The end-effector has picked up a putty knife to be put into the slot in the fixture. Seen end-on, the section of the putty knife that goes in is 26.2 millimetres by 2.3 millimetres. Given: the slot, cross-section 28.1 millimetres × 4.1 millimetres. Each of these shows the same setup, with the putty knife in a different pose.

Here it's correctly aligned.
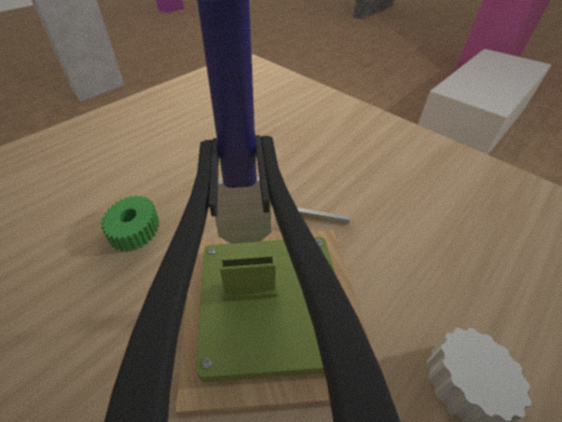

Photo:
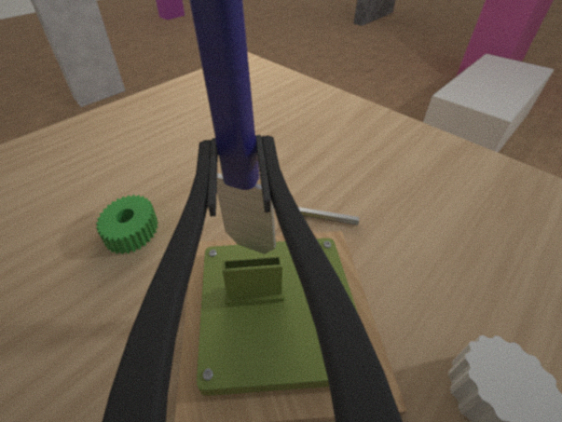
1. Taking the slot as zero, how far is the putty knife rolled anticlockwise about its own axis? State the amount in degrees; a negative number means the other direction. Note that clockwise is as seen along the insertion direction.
-28
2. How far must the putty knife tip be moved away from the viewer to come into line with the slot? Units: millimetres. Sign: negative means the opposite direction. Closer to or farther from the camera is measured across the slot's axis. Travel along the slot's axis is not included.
-2.7
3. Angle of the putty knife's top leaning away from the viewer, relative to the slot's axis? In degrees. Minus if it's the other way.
2
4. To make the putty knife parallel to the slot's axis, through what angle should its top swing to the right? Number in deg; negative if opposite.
2
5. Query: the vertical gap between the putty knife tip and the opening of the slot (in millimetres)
8.7

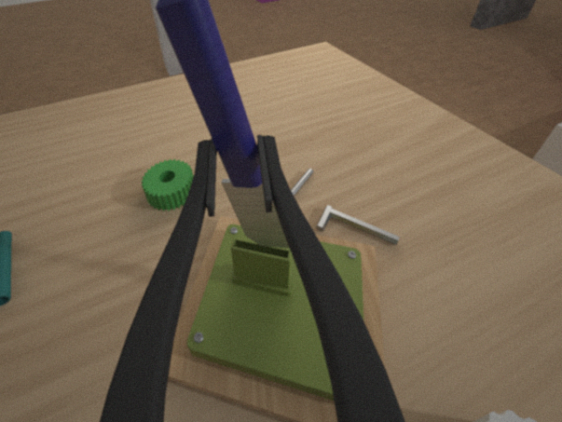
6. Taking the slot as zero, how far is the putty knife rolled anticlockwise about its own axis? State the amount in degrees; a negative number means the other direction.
-1
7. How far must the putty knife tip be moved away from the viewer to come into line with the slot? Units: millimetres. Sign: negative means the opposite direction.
0.9
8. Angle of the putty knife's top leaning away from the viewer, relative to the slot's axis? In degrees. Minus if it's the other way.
3
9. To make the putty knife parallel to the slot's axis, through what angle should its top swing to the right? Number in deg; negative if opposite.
13
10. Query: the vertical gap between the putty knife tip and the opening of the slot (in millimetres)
4.0

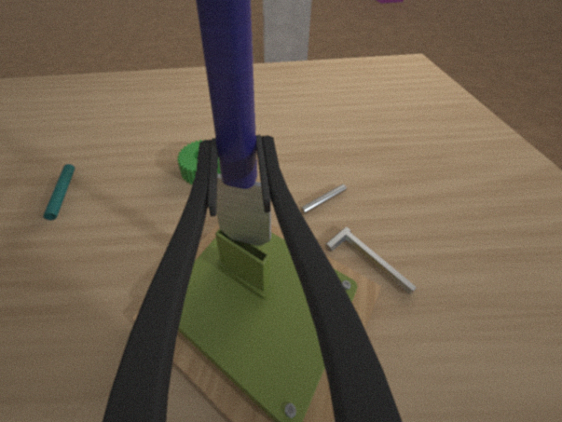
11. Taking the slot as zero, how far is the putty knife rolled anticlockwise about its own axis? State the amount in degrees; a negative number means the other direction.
18
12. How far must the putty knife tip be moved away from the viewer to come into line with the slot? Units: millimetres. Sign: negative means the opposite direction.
-0.6
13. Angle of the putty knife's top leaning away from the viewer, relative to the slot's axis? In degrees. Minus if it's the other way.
0
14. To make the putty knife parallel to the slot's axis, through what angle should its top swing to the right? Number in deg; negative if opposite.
0
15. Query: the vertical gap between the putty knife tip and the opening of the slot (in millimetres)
0.2

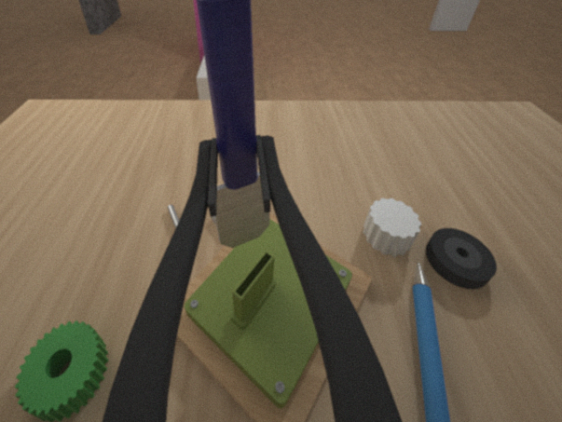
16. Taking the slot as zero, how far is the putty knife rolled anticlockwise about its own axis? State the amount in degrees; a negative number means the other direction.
-28
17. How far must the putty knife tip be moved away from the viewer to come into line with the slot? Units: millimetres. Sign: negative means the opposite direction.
-3.6
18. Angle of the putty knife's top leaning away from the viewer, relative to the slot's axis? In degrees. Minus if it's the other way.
0
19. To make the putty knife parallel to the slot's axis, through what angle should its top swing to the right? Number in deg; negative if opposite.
2
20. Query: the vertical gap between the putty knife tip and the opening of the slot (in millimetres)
24.8

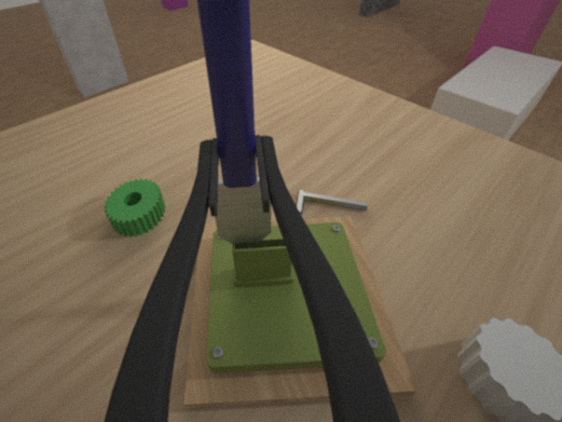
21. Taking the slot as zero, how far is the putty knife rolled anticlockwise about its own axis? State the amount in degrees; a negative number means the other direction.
1
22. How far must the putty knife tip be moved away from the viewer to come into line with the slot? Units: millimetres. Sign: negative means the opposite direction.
-1.7
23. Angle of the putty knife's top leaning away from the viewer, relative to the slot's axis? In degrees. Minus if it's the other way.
0
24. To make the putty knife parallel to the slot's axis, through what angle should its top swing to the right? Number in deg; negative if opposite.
0
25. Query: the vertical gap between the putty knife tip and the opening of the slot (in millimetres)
0.1

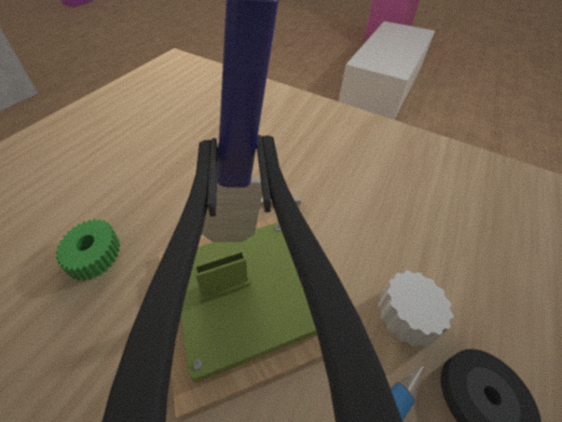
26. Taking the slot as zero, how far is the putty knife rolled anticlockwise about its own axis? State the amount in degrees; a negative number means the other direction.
-15
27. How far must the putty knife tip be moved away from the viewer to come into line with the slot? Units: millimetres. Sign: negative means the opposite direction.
4.8
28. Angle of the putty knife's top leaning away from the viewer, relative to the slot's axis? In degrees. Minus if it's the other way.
2
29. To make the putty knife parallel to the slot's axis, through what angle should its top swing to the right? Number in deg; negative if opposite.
-8
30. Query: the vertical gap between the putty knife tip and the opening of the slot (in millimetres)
30.4

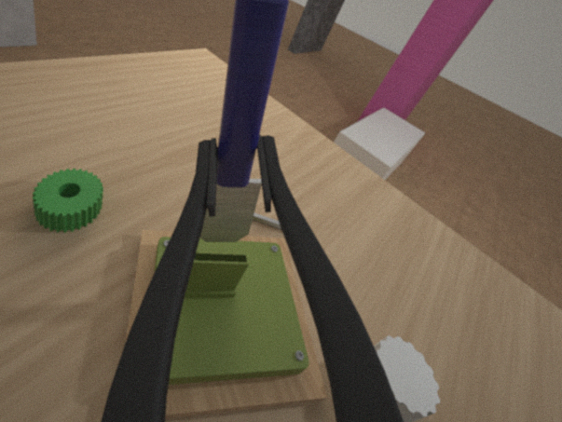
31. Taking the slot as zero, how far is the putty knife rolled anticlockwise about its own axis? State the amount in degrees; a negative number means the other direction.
-3
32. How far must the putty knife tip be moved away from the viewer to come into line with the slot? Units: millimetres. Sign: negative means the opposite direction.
-0.7
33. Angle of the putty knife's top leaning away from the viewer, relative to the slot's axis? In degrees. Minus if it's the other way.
-5
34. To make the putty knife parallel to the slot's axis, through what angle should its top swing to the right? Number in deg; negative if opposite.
8
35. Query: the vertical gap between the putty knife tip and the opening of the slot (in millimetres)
11.1
